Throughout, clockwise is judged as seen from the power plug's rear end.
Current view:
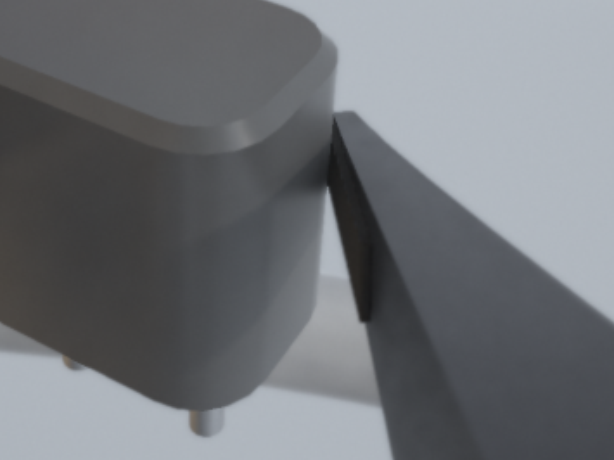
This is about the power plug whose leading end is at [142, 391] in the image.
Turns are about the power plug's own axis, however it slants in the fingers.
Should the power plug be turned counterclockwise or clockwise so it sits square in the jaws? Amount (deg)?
32° counterclockwise
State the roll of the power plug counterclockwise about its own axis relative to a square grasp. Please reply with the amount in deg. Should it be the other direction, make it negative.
-32
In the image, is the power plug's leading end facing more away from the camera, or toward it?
away
